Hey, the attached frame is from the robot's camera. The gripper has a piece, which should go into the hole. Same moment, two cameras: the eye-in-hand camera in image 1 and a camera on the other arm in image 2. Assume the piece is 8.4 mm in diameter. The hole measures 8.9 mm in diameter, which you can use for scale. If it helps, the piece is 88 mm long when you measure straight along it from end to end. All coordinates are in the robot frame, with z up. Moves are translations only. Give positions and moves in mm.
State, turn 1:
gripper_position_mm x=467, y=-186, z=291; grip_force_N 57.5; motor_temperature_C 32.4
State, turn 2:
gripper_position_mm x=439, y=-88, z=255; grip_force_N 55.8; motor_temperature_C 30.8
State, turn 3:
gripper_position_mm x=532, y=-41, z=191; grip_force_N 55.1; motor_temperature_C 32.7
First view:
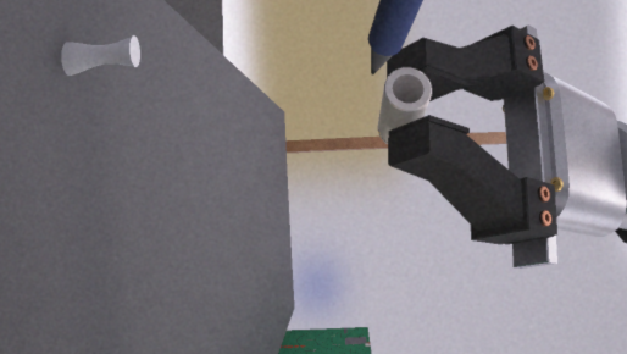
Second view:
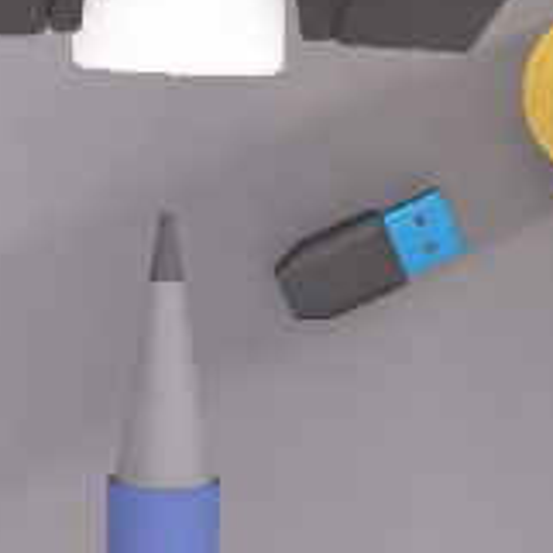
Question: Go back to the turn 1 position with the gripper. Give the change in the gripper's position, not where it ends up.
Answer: x=-65, y=-145, z=100

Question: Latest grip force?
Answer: 55.1 N
